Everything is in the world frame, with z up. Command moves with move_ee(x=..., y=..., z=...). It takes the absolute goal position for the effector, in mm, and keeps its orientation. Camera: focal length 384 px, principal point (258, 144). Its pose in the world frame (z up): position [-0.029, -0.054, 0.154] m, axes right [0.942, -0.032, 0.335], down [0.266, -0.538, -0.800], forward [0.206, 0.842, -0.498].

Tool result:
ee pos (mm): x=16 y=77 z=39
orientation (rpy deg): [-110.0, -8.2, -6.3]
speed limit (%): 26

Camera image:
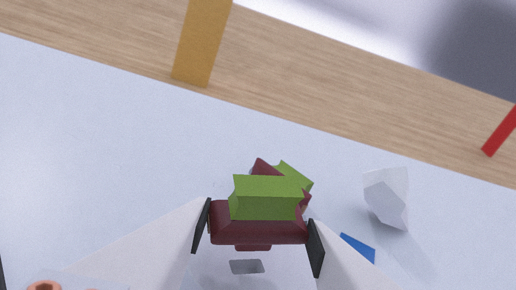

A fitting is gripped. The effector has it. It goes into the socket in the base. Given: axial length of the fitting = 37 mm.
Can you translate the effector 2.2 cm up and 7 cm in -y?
move_ee(x=16, y=7, z=61)
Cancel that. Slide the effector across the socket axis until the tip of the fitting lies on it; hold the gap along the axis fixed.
move_ee(x=18, y=74, z=39)
